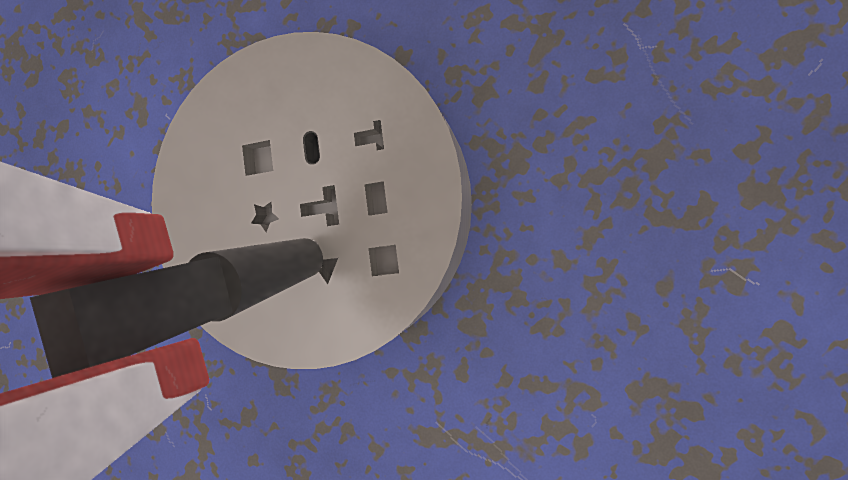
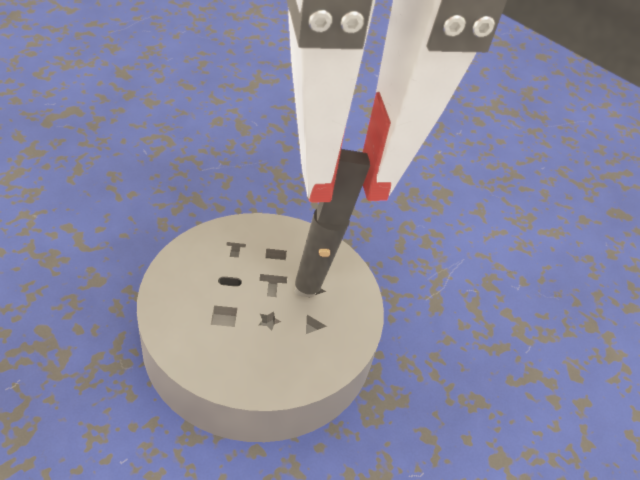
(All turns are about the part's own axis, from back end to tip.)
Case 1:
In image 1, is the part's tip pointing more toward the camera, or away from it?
away
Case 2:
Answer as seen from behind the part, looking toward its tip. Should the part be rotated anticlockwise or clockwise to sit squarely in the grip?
anticlockwise
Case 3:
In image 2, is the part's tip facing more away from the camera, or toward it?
away
